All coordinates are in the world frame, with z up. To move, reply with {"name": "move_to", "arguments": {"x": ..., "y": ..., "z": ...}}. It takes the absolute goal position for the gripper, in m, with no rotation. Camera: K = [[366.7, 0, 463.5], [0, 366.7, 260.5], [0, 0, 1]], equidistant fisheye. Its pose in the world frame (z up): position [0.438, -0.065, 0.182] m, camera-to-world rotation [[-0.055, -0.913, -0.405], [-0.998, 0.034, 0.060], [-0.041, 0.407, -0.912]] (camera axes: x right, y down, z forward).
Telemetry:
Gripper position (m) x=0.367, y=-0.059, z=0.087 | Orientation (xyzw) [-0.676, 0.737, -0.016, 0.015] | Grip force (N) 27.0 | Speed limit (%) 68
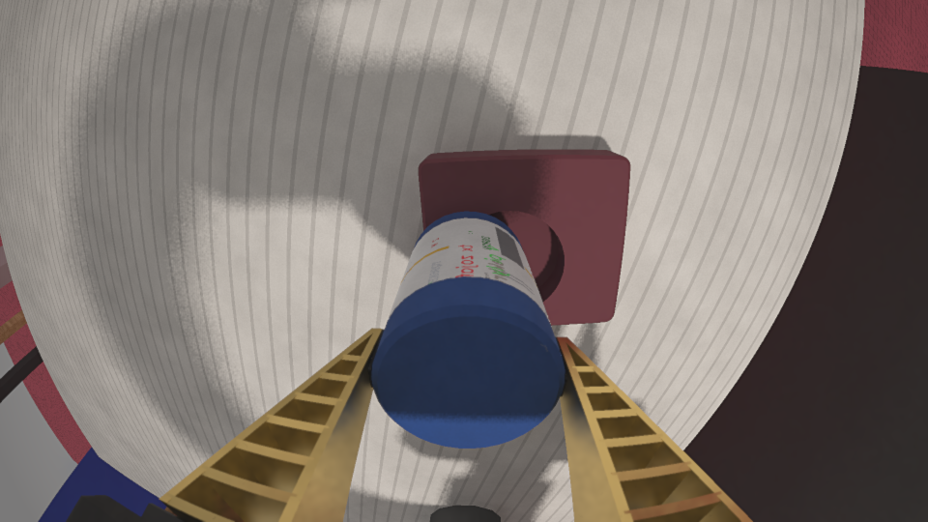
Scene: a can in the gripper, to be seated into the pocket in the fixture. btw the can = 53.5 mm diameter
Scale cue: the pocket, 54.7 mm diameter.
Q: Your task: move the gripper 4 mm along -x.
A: {"name": "move_to", "arguments": {"x": 0.363, "y": -0.059, "z": 0.087}}
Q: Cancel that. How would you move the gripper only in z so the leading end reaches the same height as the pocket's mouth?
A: {"name": "move_to", "arguments": {"x": 0.367, "y": -0.059, "z": 0.086}}
